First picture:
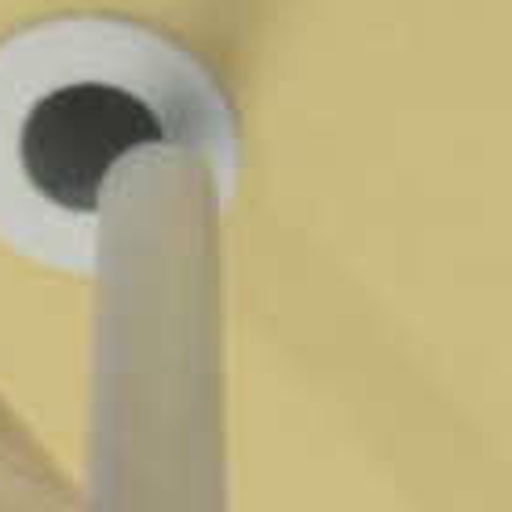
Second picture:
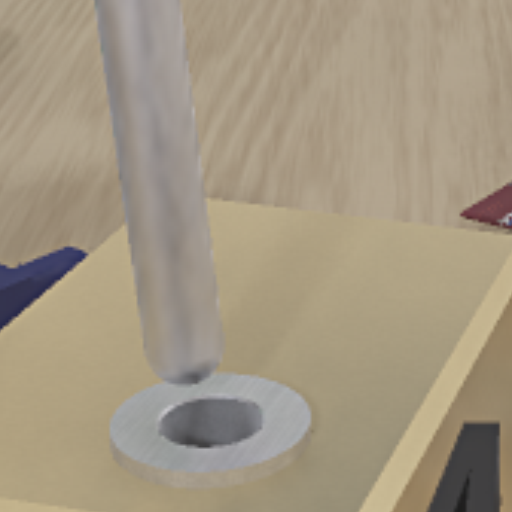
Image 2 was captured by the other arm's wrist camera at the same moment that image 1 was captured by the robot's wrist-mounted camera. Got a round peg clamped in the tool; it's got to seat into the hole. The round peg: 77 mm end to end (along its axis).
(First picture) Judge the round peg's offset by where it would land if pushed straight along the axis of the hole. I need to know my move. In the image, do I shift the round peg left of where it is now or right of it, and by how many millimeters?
Left of it, 4.4 mm

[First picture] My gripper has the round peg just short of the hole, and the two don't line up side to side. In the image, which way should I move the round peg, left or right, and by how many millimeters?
Left, 4.4 mm

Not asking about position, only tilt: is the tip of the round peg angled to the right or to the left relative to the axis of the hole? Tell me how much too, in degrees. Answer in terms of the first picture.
Left, 5°

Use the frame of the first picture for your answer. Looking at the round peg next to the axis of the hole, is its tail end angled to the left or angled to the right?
Right

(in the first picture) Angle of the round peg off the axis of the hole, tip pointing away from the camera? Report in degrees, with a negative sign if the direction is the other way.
4

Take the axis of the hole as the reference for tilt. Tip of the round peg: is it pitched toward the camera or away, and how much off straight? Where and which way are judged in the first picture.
Away, 4°
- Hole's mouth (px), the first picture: x=93, y=150
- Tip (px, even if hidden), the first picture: x=159, y=175
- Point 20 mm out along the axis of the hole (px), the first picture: x=49, y=316
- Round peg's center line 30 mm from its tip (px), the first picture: x=155, y=426
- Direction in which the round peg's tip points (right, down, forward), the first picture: [0.01, -0.41, 0.91]
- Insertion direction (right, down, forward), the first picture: [0.11, -0.45, 0.88]
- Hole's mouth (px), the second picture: x=211, y=420
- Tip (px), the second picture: x=189, y=381
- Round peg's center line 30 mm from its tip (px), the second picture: x=147, y=75
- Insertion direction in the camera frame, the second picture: [-0.04, 0.94, 0.33]
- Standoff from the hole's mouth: 2.1 mm
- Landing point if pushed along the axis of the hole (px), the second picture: x=190, y=400
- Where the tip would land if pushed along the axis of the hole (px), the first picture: x=162, y=159
